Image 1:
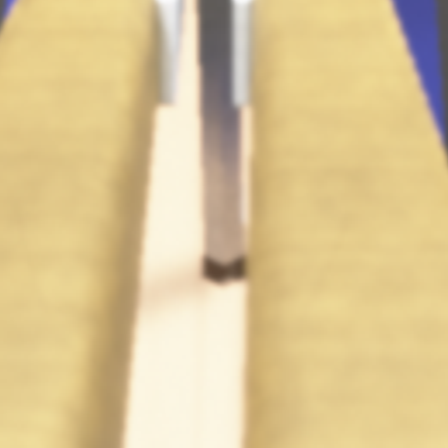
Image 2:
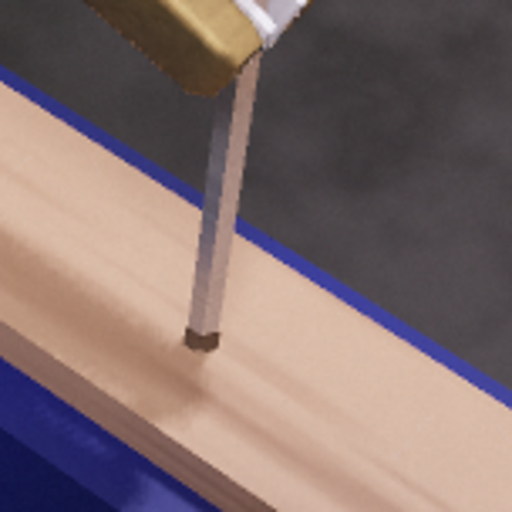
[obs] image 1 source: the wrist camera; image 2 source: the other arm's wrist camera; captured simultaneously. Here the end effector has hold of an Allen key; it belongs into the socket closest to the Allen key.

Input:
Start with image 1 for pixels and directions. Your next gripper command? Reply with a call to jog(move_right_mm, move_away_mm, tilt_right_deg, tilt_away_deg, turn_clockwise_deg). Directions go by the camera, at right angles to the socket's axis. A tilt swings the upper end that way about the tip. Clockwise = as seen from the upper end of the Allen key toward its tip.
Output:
jog(0.0, 0.0, 0, 0, 0)
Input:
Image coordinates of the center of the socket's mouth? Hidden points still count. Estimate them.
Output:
[224, 266]
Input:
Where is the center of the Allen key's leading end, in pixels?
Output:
[224, 246]
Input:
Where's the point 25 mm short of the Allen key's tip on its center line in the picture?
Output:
[219, 38]
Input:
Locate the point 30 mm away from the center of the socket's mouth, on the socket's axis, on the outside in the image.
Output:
[217, 16]
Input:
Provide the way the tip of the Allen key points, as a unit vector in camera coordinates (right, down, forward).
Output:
[0.00, 0.71, 0.70]
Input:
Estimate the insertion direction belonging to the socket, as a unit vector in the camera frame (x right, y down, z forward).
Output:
[0.00, 0.72, 0.70]
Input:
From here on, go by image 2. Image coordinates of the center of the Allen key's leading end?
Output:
[204, 323]
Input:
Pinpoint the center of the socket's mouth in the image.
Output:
[201, 338]
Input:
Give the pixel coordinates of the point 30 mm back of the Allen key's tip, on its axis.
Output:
[234, 108]
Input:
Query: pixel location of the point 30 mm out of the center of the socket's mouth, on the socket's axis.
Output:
[232, 129]
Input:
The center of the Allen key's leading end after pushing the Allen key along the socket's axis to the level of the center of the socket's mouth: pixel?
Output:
[201, 339]
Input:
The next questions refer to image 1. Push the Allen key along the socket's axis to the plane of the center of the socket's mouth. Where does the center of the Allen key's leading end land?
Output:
[224, 266]
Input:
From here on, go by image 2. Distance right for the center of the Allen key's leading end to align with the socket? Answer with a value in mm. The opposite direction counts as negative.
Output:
0
